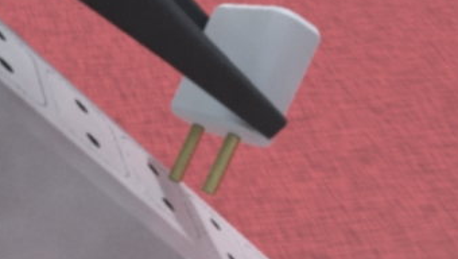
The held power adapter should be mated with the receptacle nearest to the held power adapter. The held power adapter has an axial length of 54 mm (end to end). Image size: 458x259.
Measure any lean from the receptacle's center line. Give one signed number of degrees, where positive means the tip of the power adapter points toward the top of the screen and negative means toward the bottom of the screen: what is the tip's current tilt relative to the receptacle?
-25

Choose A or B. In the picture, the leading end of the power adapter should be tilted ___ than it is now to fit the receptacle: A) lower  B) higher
B

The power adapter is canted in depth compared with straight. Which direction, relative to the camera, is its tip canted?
Toward the camera

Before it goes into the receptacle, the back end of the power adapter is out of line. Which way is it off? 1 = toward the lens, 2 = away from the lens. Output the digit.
2

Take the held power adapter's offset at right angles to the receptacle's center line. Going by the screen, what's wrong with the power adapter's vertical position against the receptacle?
It's low

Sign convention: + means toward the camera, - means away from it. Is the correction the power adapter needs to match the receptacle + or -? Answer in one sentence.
The correction is +.
